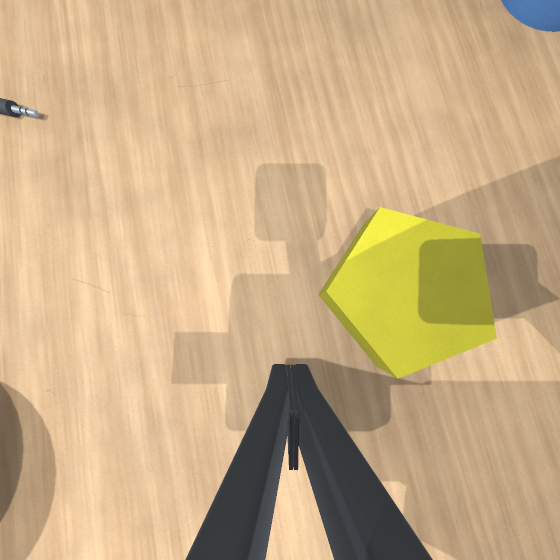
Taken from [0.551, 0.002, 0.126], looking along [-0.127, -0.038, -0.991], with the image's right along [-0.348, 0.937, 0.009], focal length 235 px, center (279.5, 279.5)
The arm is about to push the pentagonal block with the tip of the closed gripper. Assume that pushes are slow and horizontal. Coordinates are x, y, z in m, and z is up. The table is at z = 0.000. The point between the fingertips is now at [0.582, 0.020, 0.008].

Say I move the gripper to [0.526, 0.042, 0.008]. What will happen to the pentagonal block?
It slides, and turns clockwise by about 20° (seen from above).

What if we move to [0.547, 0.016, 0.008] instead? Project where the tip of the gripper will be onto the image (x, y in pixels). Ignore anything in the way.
[306, 315]

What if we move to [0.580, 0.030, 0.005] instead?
[311, 387]

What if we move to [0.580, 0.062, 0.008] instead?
[375, 414]
